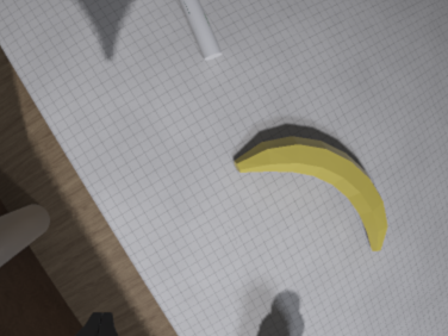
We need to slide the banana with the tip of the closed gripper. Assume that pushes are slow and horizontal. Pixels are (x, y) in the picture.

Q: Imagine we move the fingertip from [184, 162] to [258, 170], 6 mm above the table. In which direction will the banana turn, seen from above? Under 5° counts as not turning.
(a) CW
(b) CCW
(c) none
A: c
